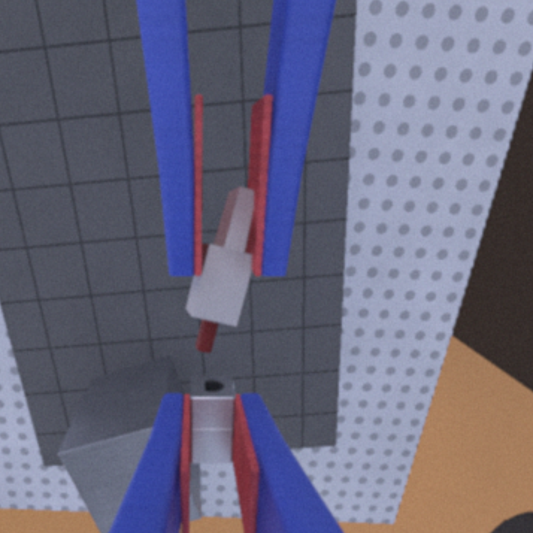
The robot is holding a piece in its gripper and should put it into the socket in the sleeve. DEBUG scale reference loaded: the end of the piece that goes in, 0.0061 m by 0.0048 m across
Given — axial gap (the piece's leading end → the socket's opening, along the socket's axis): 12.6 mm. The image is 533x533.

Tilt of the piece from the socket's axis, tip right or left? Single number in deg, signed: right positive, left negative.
-13
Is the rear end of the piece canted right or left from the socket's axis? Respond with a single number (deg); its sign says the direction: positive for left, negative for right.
-13
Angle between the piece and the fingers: 19 degrees
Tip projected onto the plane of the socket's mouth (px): [201, 386]
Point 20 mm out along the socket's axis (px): [213, 326]
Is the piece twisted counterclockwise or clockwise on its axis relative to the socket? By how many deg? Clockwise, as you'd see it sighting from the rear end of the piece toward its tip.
Unclear from this view: somewhere between 3 degrees clockwise and 32 degrees counterclockwise. I'd look again from closer, or from another side.
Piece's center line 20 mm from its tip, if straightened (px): [202, 285]
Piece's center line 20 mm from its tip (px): [218, 284]
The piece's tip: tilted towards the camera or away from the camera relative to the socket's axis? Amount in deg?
13 degrees towards
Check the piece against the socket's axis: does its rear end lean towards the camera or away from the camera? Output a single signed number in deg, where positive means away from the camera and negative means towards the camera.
13
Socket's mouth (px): [212, 385]
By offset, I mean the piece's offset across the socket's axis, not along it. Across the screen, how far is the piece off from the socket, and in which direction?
3.3 mm to the left
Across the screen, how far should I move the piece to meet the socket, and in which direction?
3.3 mm to the right
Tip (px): [201, 349]
